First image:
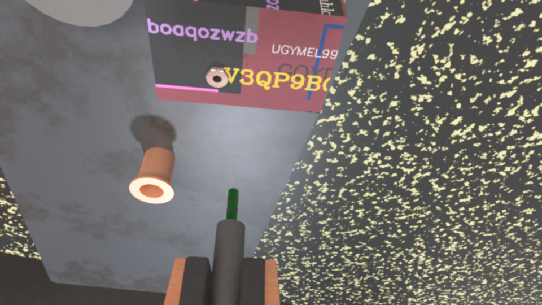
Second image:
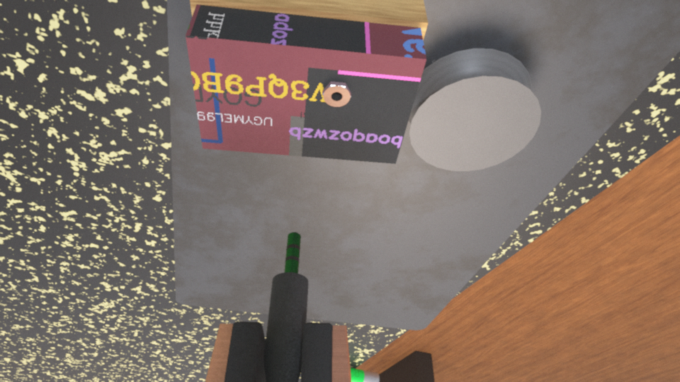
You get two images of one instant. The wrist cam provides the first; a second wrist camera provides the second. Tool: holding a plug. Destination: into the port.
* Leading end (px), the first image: [233, 190]
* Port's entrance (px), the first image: [217, 79]
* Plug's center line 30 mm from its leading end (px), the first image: [227, 275]
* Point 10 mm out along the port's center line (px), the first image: [214, 94]
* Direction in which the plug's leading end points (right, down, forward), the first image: [-0.01, -0.76, 0.65]
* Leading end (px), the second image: [294, 234]
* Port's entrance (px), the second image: [336, 96]
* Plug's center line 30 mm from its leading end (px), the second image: [285, 344]
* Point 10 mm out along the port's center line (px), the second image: [336, 116]
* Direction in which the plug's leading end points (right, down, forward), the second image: [0.01, -0.78, 0.63]
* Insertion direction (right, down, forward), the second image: [0.00, -0.78, 0.63]
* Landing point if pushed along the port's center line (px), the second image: [305, 93]
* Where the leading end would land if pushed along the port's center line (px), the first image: [242, 81]
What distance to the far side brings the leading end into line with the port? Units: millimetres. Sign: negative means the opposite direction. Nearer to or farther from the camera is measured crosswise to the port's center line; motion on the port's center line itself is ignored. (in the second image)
0.4
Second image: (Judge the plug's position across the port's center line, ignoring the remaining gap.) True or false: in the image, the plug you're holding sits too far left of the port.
True
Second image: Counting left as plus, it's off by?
10.8 mm
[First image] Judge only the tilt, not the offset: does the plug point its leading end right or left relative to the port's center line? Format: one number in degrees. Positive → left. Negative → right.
0
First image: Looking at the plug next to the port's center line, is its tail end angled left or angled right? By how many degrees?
0°
